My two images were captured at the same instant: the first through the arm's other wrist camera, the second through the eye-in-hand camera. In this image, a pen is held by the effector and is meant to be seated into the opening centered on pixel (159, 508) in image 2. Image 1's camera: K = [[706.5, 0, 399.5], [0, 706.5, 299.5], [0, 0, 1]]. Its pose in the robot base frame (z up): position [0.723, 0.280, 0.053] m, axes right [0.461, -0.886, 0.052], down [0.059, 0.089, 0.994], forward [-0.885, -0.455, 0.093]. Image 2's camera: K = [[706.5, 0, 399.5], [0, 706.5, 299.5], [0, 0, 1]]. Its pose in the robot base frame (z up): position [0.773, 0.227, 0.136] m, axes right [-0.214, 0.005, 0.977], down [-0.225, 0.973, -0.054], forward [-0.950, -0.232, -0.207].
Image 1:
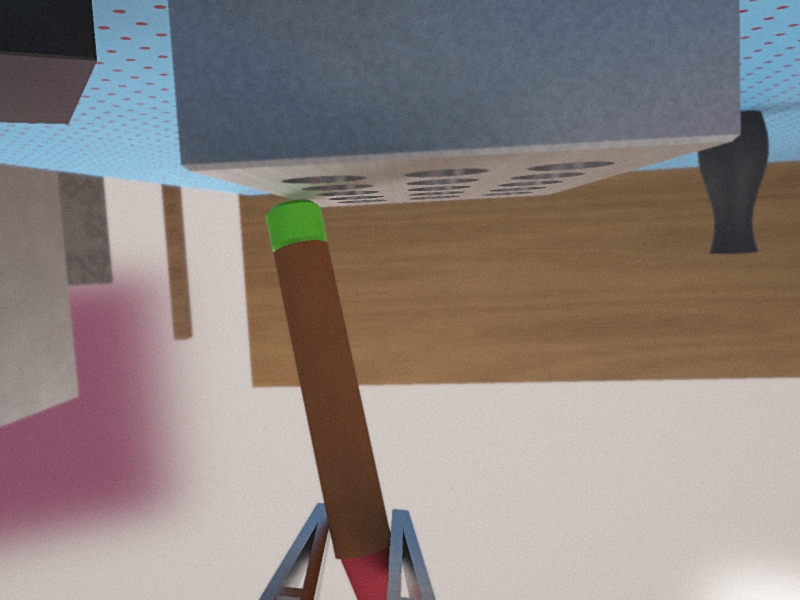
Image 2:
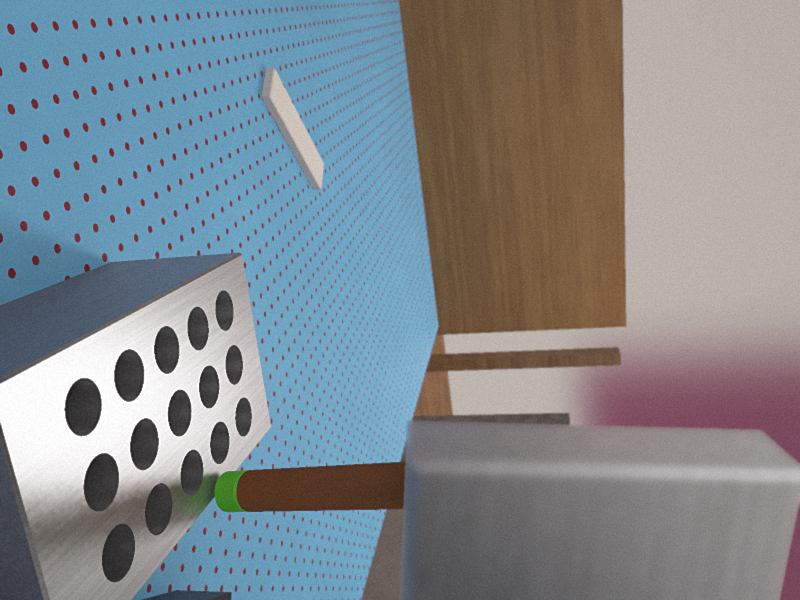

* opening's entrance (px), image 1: (337, 187)
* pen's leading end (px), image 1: (292, 207)
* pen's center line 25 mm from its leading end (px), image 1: (317, 328)
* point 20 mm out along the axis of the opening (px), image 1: (345, 312)
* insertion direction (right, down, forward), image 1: [-0.05, -0.99, -0.09]
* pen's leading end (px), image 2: (226, 491)
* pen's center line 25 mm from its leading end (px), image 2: (298, 489)
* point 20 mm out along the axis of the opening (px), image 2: (239, 509)
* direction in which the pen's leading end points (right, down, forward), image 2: [-0.86, 0.16, 0.48]
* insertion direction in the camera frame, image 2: [-0.98, 0.05, 0.21]
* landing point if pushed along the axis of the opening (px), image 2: (221, 491)
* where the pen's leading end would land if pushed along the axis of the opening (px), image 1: (291, 200)
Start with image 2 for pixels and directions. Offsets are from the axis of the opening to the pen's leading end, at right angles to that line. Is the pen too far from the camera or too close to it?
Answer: Too far from the camera, by 30.9 mm.
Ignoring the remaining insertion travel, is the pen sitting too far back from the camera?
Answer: Yes.
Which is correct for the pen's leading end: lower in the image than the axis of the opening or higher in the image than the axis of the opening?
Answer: higher
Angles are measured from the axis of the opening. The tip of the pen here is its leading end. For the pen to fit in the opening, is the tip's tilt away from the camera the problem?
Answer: Yes
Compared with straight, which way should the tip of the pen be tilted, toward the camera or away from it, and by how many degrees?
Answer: Toward the camera, 18°
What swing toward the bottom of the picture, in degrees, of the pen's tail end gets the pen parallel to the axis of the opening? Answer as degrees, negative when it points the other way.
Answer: 1
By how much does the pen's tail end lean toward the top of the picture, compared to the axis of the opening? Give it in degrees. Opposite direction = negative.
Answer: 1
